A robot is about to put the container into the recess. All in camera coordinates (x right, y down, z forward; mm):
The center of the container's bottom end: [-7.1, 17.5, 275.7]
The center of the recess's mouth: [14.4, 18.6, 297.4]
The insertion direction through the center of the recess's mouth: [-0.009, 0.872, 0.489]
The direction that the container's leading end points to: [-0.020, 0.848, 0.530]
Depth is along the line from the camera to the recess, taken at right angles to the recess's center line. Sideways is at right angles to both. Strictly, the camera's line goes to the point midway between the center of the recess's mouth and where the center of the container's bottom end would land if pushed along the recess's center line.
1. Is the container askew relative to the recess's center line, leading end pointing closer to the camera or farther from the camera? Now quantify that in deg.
Farther, 3°
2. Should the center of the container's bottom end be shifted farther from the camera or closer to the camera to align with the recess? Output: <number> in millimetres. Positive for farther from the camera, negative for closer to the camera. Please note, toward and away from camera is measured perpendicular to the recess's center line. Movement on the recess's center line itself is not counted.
18.9
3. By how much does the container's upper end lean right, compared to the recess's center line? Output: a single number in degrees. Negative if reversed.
1
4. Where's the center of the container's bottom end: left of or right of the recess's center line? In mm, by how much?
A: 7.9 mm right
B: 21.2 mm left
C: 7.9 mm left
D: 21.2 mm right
B
